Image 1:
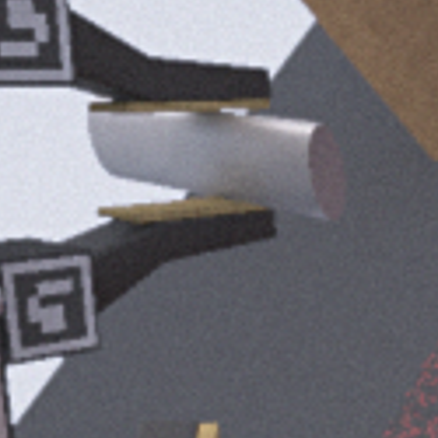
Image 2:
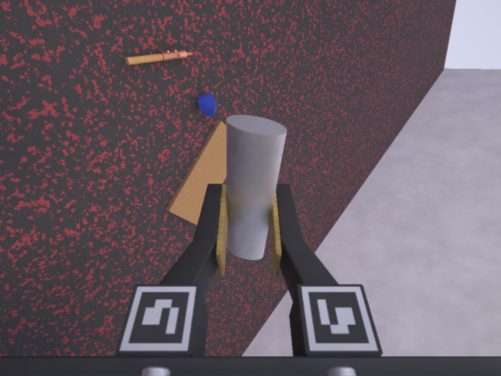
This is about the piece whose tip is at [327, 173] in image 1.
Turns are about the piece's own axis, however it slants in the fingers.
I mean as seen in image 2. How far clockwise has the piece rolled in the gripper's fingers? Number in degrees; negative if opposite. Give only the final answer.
+16
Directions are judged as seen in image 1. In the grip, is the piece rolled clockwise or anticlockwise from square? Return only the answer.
anticlockwise
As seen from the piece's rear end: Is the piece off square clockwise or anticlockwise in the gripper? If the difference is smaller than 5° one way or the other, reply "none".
clockwise
